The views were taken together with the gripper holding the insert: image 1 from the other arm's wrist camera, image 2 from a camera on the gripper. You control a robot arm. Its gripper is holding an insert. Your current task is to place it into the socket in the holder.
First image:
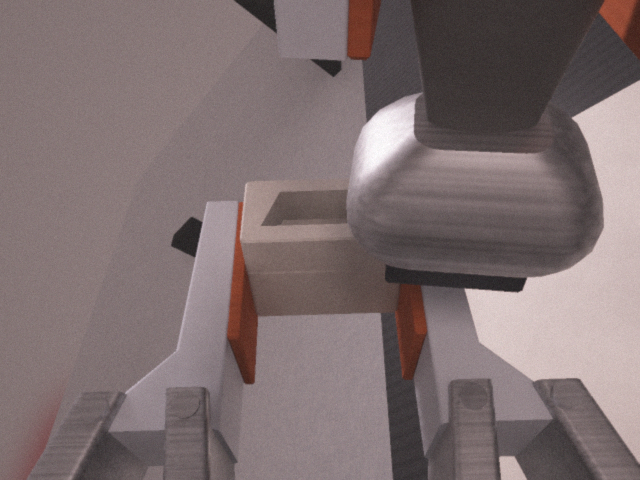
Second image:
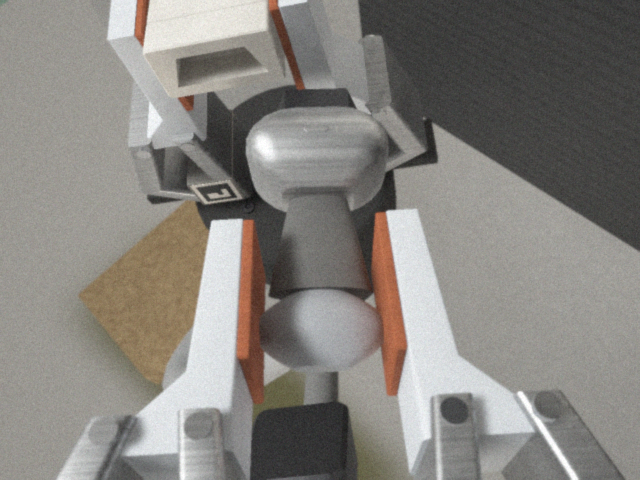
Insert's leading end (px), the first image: [451, 269]
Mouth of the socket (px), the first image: [323, 206]
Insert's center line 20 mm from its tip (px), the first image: [467, 186]
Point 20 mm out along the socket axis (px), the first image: [320, 123]
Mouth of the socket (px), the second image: [216, 66]
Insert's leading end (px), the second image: [316, 99]
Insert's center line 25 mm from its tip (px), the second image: [318, 177]
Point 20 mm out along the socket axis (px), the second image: [213, 131]
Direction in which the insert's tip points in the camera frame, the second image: [-0.02, -0.89, 0.45]
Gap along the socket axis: 1 mm
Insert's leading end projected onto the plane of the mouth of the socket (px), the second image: [316, 97]
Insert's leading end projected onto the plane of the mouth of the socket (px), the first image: [451, 271]
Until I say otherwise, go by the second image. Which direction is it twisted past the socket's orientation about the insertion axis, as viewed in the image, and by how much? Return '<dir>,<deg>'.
clockwise,9
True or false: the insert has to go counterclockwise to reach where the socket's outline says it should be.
True.
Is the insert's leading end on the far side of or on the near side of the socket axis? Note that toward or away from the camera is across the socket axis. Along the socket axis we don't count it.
Far side
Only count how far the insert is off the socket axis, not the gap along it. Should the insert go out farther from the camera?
No
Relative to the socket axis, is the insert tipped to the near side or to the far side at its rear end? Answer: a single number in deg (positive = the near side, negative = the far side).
0
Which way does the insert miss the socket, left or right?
right
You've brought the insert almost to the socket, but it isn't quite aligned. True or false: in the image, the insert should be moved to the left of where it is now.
True
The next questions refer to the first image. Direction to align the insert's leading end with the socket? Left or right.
Left
